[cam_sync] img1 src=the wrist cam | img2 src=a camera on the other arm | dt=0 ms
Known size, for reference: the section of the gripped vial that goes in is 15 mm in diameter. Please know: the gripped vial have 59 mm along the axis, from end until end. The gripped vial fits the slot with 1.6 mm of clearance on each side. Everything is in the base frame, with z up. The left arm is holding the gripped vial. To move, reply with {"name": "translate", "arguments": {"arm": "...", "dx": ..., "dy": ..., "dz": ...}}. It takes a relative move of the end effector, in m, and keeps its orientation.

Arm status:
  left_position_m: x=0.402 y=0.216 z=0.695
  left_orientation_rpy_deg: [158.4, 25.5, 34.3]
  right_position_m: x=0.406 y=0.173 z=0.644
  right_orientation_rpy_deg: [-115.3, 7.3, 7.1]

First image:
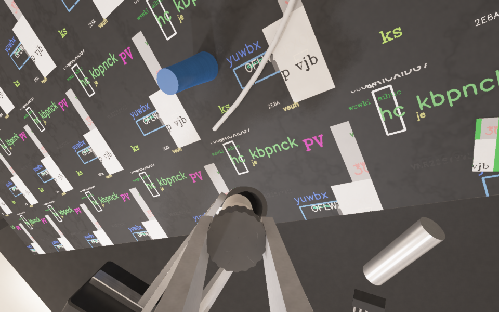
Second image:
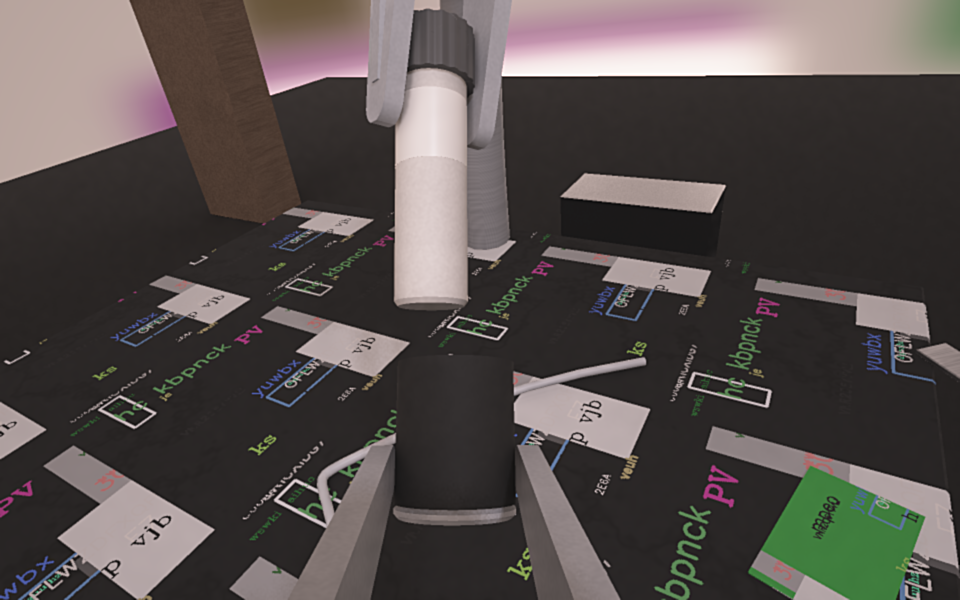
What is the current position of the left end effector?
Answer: x=0.402 y=0.216 z=0.695
